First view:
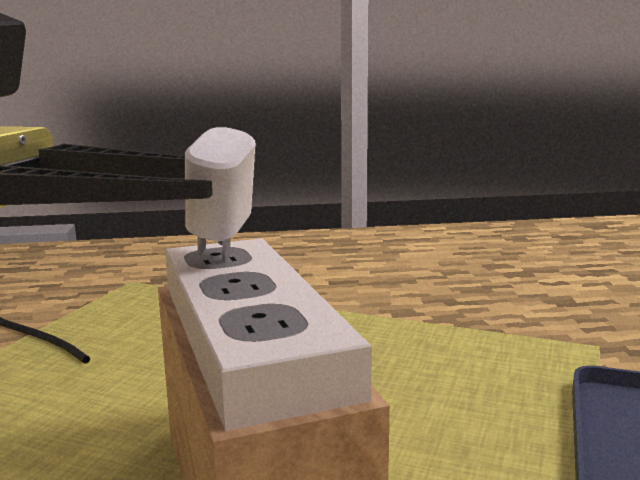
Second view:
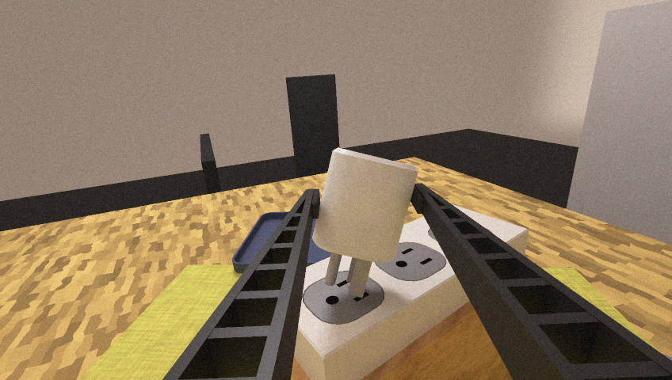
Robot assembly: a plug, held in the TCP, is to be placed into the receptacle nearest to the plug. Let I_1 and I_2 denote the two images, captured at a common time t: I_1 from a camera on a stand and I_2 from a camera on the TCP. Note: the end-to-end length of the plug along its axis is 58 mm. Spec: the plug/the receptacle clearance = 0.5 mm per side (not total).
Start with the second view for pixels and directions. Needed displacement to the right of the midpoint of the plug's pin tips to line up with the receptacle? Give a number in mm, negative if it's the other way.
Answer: 0

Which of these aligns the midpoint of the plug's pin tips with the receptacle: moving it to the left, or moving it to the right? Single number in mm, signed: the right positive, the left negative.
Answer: 0

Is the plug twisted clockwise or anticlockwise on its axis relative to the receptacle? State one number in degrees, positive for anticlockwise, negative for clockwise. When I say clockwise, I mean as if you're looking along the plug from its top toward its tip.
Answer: -35

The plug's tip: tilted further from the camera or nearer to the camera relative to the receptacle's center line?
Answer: nearer

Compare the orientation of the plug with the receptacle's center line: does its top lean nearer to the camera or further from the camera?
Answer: further

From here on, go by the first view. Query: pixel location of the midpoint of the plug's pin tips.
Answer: (218, 249)

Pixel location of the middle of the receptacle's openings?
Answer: (217, 257)

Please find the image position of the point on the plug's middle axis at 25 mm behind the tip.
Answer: (219, 207)

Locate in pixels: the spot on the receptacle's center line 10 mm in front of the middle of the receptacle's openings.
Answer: (216, 237)

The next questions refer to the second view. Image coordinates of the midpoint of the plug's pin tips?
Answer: (342, 286)

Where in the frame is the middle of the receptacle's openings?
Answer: (343, 294)

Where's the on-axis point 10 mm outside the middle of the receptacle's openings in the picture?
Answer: (342, 275)

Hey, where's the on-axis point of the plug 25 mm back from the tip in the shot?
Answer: (356, 232)

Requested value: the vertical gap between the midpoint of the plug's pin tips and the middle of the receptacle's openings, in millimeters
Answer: 4

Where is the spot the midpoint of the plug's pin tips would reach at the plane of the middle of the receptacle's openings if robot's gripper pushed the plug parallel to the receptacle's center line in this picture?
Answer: (342, 294)

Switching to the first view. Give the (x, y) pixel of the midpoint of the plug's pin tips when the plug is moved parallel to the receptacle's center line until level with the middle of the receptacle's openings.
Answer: (218, 257)
